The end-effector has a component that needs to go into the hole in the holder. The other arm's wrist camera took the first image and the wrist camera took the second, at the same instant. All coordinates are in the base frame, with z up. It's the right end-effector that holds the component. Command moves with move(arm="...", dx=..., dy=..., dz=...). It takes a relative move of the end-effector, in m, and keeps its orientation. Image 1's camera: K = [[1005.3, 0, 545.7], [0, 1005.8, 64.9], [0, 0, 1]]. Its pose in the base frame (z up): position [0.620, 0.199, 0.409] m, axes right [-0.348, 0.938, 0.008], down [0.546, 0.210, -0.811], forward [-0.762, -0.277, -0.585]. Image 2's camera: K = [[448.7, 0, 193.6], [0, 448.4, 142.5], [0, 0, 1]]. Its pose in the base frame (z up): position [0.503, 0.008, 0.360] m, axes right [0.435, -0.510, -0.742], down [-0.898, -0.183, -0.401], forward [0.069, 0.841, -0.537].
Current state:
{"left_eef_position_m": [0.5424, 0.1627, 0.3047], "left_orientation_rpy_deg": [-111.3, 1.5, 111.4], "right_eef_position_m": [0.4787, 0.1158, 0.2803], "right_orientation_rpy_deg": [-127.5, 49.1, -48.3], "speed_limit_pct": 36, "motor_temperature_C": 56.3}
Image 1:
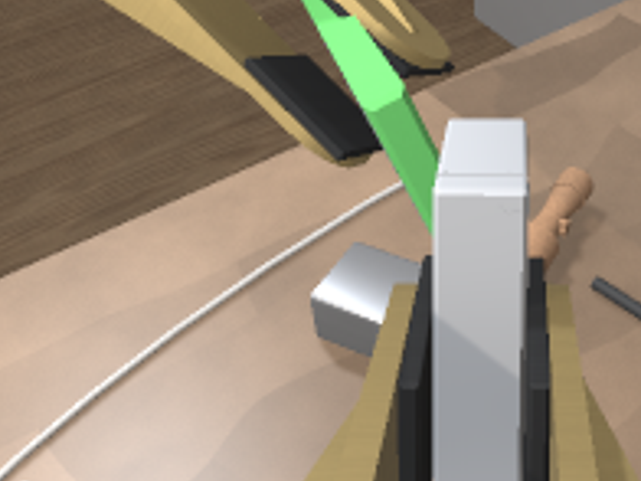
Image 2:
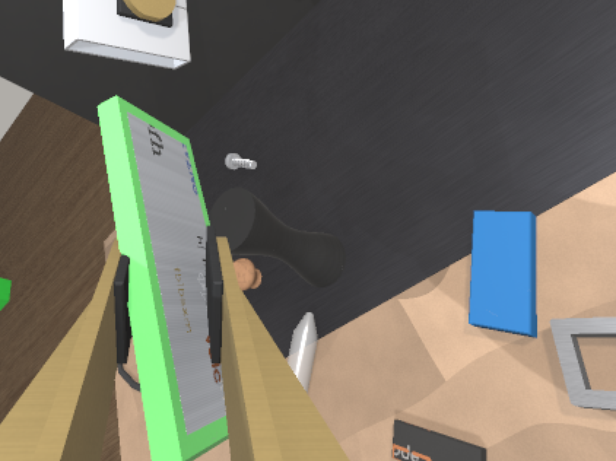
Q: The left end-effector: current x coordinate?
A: 0.5424 m
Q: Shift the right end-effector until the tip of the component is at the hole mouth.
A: move(arm="right", dx=0.0191, dy=0.0166, dz=0.0089)
